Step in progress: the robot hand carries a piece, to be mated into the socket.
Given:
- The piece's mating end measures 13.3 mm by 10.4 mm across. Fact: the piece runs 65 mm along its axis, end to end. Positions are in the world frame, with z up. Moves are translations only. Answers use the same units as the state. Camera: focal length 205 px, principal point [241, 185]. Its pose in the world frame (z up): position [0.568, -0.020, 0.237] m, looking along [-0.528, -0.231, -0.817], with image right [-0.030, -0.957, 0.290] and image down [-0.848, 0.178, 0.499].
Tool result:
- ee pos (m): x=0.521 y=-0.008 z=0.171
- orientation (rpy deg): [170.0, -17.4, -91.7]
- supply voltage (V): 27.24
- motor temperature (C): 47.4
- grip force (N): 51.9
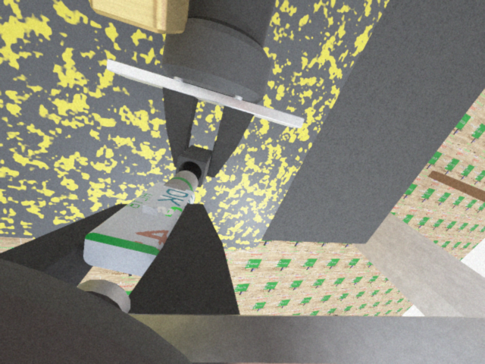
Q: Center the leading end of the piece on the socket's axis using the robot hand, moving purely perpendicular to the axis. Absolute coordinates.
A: x=0.521 y=-0.006 z=0.170
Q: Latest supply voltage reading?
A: 27.24 V
